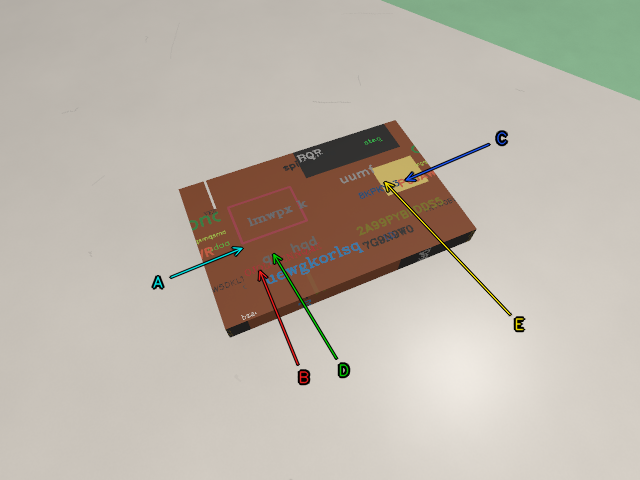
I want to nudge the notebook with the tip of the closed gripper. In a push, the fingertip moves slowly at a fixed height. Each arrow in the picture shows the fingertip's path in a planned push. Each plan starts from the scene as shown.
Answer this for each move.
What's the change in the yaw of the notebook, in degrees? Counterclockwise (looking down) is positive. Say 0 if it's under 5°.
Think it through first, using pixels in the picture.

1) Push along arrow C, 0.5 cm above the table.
Center of mass: (323, 214)
Path: (488, 144) to (406, 179)
The line of the push goes through the center of mass.
That leaves almost no lever to turn it.
Answer: 0

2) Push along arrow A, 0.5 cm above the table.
Center of mass: (323, 214)
Path: (170, 277) to (241, 248)
The line of the push goes through the center of mass.
That leaves almost no lever to turn it.
Answer: 0
